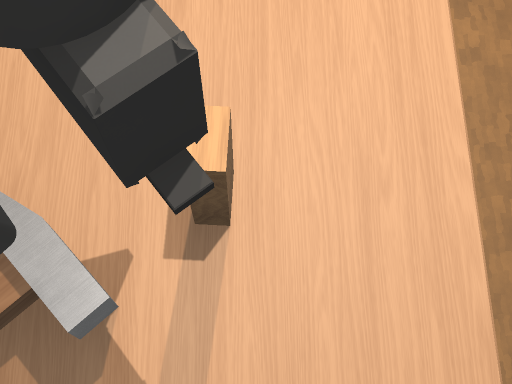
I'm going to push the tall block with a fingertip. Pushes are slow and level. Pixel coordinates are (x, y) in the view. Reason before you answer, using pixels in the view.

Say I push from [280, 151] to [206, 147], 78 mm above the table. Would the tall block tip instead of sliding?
Center of mass: [211, 171]
The push is 78 mm up, and the edge of the base is 11 mm past the center of mass.
Tipping takes table friction over about 0.1, and most tables have more.
Answer: Yes
